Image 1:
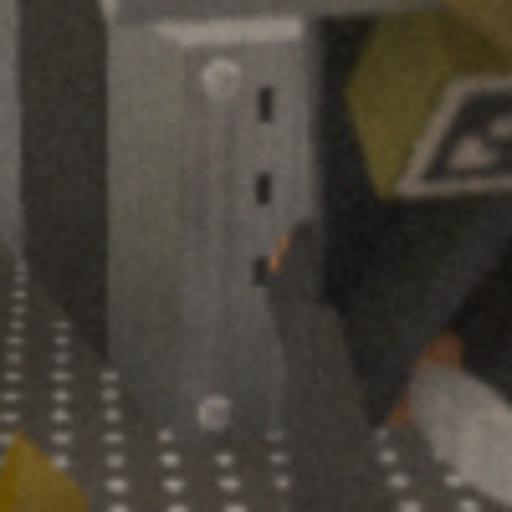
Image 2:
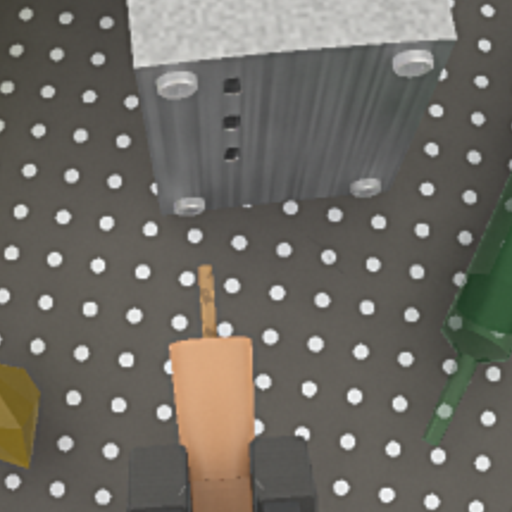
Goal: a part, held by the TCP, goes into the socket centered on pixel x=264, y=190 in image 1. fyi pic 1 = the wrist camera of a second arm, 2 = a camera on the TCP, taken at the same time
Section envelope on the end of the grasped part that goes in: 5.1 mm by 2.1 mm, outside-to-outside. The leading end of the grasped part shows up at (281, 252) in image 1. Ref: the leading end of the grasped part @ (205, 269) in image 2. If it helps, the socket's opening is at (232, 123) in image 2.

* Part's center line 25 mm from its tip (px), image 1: (351, 317)
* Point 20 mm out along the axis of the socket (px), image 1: (319, 228)
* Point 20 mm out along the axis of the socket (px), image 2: (248, 244)
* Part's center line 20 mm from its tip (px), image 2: (214, 400)
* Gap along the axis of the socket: 22.6 mm
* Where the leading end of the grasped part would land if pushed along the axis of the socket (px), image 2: (188, 133)
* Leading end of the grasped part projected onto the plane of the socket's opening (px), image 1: (222, 207)
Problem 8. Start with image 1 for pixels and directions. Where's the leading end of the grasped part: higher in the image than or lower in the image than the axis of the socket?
Lower
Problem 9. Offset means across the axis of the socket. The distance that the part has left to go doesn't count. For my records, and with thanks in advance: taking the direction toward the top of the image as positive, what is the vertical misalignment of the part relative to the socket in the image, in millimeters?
-2.1 mm
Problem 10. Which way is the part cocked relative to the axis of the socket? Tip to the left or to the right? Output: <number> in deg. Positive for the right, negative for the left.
3
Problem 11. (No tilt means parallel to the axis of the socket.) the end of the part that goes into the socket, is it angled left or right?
right
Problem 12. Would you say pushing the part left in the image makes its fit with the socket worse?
Yes
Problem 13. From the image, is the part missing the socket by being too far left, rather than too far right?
Yes
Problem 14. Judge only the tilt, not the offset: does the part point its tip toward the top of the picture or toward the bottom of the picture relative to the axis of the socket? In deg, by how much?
1° up
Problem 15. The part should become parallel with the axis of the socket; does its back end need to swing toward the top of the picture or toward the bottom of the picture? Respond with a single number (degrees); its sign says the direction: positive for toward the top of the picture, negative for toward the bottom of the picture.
1
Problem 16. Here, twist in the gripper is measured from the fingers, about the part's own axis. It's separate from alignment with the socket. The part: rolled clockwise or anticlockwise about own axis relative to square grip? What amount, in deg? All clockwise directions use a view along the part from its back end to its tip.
Hard to tell from this view: somewhere between 22° clockwise and 15° anticlockwise. A closer look or another angle would help.
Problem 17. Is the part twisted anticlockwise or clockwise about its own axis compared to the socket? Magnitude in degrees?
Unclear from this view: probably between 17° clockwise and 20° anticlockwise. A closer look or another angle would help.
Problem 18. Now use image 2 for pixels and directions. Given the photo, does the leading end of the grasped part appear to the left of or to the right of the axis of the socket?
Left
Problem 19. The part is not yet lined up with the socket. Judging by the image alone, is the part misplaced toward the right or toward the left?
Toward the left
